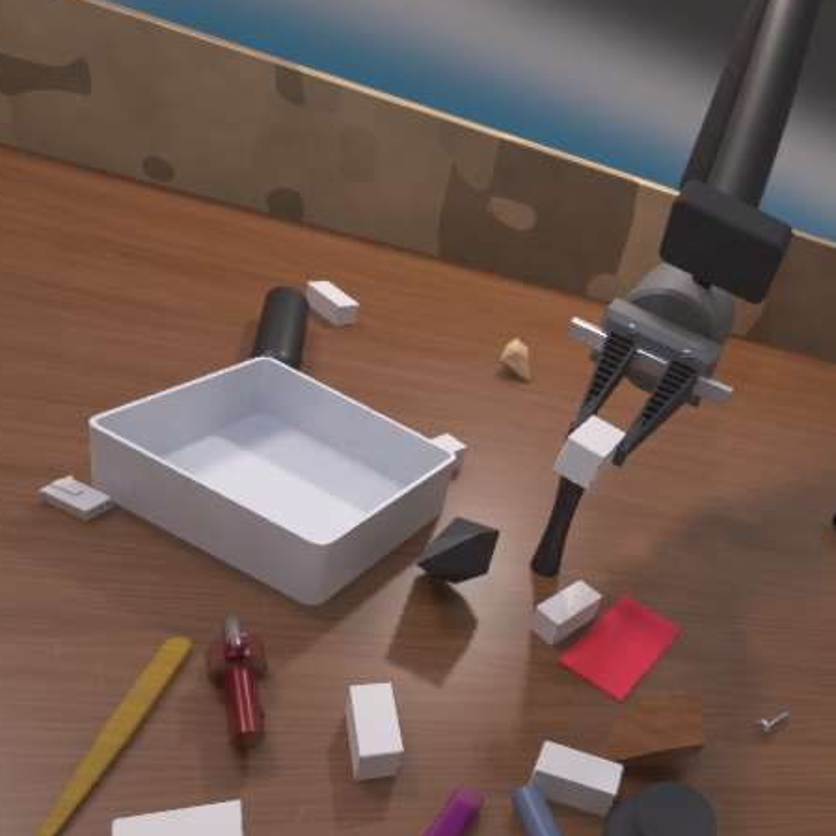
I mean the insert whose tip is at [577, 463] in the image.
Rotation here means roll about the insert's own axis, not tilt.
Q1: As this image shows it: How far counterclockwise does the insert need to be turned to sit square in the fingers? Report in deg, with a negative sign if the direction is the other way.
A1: 5
